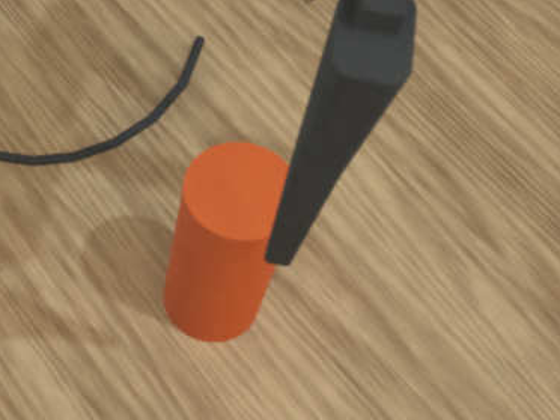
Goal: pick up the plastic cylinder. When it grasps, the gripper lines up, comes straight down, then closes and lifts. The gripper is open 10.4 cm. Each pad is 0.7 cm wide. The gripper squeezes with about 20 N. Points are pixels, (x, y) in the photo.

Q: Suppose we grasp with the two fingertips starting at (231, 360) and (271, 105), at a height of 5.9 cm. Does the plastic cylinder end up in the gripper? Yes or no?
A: Yes
